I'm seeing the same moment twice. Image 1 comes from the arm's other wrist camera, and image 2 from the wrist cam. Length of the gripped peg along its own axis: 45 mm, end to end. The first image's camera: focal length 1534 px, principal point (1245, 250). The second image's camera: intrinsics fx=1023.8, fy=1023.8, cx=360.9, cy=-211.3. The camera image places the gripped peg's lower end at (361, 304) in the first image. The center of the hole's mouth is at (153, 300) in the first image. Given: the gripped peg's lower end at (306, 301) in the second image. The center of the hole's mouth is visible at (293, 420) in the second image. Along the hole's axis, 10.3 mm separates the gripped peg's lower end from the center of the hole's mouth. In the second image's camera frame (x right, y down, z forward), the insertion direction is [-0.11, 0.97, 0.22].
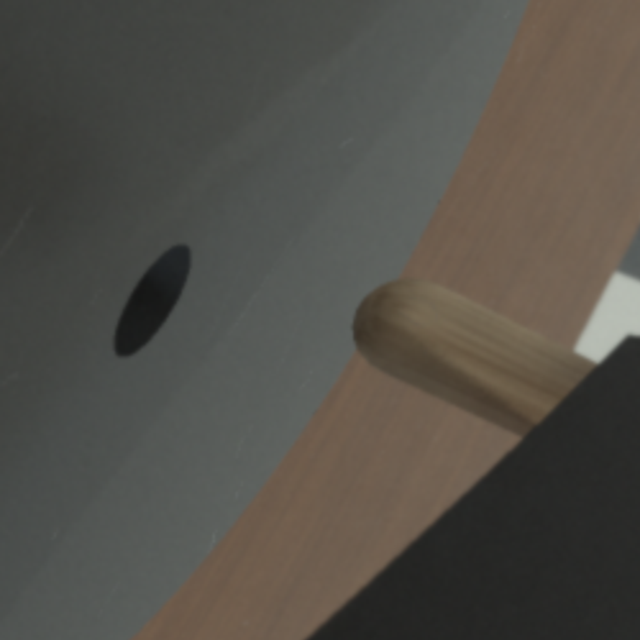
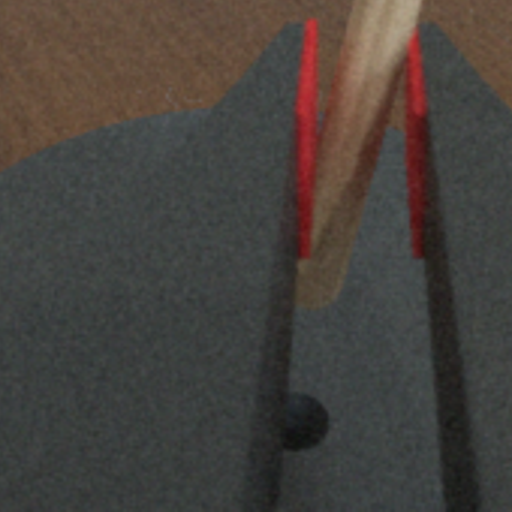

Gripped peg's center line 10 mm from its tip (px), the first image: (494, 368)
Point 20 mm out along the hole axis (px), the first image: (454, 412)
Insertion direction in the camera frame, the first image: [-0.88, -0.40, -0.24]
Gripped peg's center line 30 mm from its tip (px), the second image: (367, 75)
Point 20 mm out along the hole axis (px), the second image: (310, 269)
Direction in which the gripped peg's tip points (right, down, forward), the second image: [-0.24, 0.95, 0.19]
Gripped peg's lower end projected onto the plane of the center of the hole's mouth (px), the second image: (298, 373)
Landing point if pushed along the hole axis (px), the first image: (213, 247)
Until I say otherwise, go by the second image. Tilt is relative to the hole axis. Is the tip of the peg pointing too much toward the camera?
Yes
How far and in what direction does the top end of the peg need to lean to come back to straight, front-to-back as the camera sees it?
2° toward the camera
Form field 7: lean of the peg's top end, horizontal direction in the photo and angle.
Right, 8°
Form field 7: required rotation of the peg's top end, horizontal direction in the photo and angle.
Left, 8°
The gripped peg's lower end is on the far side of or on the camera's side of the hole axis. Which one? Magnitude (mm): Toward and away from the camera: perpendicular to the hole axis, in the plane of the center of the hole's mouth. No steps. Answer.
Far side, 6.9 mm
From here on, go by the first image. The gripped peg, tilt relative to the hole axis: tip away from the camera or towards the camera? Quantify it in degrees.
Towards, 7°
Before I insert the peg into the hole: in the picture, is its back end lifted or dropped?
Dropped
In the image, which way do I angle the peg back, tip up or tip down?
Tip down
